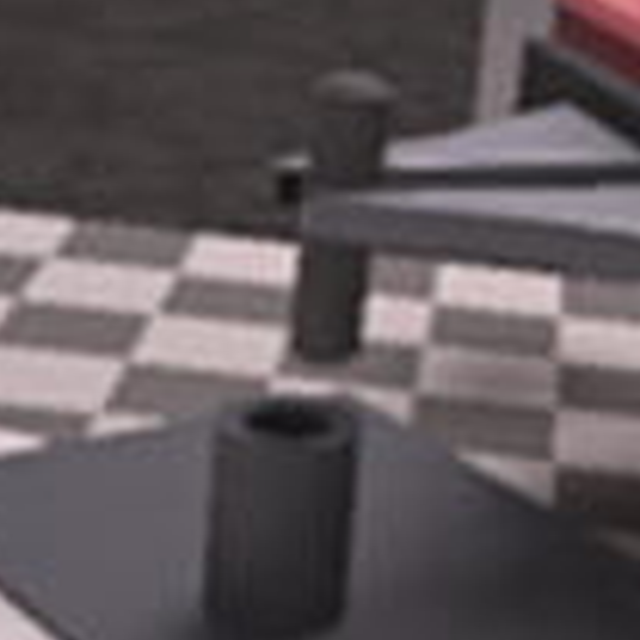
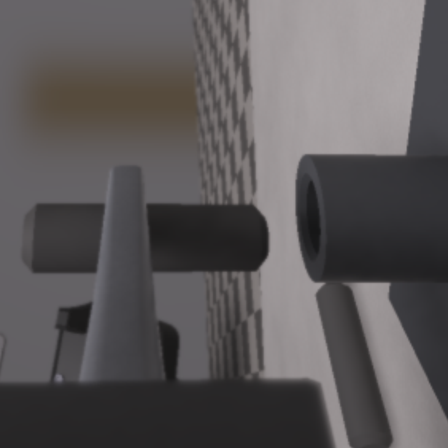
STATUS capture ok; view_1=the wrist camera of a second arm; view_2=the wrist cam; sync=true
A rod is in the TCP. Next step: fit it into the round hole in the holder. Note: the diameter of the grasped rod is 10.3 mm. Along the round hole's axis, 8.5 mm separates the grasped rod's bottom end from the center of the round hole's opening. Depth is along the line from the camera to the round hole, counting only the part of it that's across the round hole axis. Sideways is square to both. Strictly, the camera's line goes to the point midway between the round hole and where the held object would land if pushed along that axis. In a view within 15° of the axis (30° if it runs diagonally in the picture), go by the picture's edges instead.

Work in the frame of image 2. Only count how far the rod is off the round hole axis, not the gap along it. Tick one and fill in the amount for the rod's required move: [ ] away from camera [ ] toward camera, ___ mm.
Away from camera, 3 mm

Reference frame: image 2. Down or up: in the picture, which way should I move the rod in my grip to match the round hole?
up

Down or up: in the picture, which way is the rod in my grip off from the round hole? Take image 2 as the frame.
down

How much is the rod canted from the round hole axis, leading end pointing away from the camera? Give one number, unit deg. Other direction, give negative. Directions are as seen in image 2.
5

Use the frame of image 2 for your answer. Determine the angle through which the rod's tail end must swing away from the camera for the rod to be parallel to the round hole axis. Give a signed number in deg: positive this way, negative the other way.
5

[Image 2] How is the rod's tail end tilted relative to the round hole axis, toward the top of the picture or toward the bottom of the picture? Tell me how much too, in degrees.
0°
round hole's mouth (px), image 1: (289, 418)
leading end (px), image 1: (322, 359)
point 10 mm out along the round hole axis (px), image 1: (294, 350)
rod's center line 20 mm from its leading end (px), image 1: (339, 217)
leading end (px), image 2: (263, 236)
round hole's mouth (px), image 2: (309, 216)
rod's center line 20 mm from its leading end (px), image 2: (143, 237)
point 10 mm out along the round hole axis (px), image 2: (250, 216)
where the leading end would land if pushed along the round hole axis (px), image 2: (314, 237)
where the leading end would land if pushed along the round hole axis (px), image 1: (317, 416)
